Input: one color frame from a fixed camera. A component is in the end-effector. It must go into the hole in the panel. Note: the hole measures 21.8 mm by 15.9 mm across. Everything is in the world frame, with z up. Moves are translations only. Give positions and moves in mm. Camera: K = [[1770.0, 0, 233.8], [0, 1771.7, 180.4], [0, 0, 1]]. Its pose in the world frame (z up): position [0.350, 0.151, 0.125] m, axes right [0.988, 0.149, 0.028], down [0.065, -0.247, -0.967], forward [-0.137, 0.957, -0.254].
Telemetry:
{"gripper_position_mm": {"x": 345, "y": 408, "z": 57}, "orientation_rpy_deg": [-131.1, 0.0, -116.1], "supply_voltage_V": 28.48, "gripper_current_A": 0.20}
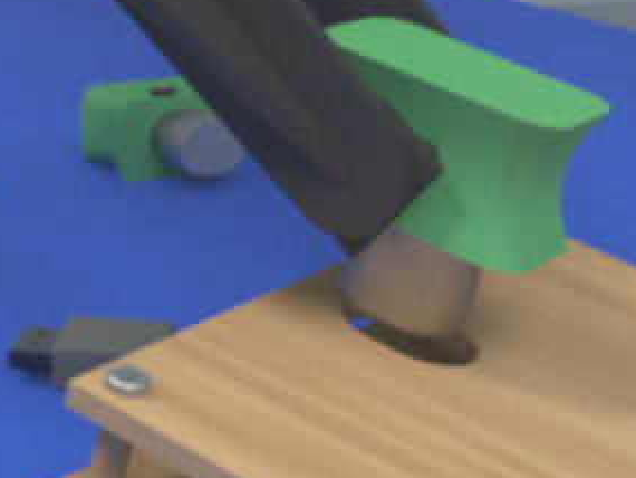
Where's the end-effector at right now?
{"x": 345, "y": 408, "z": 57}
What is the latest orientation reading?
[-131.1, 0.0, -116.1]
